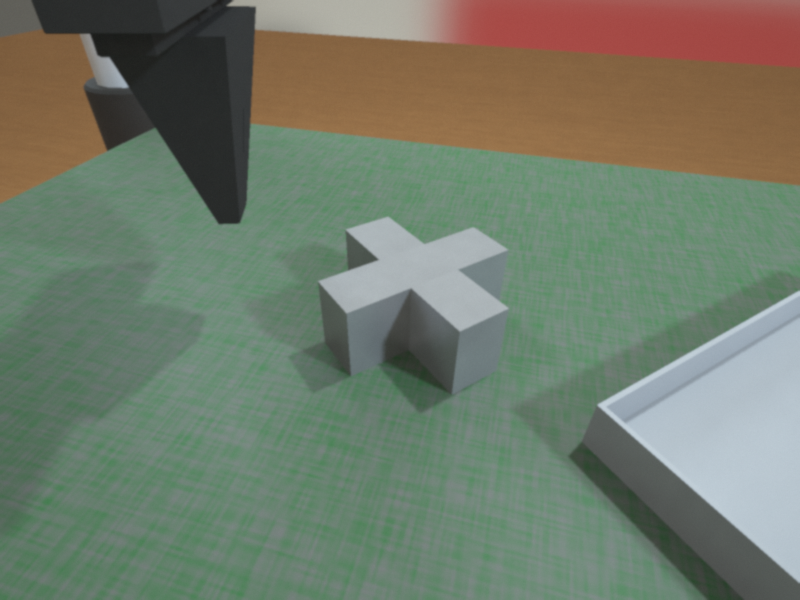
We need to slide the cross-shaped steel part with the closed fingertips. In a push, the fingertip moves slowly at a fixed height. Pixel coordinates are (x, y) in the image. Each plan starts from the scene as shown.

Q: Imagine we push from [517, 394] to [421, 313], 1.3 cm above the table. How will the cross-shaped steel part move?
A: It slides along with almost no turn.

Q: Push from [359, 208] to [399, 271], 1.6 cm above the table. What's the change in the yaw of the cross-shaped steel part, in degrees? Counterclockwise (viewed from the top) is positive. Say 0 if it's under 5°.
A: 0

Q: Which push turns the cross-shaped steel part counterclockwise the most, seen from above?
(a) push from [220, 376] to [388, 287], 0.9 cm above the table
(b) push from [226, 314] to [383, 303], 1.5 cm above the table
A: (b)
